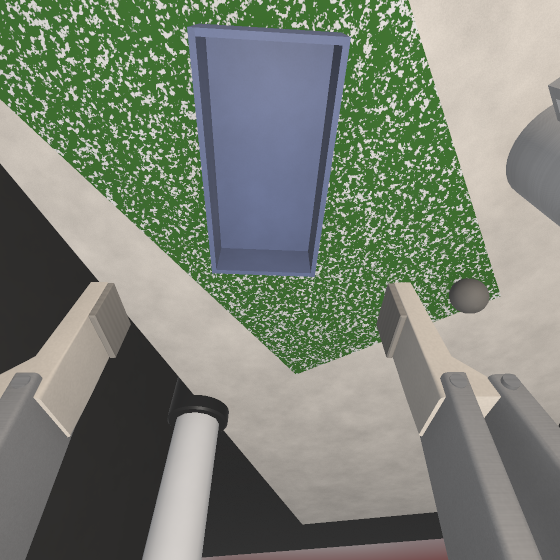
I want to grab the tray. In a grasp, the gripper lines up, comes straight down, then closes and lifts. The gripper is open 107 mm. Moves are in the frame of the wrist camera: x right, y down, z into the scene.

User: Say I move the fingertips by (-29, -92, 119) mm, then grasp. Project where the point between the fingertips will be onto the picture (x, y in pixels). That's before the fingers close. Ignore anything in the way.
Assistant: (227, 174)

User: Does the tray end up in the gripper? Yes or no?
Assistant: Yes

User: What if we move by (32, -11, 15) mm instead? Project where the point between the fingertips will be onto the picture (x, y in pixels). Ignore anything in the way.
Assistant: (325, 277)

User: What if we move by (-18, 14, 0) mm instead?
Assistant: (209, 338)

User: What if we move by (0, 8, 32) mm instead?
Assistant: (257, 314)

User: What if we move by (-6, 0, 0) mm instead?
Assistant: (238, 304)
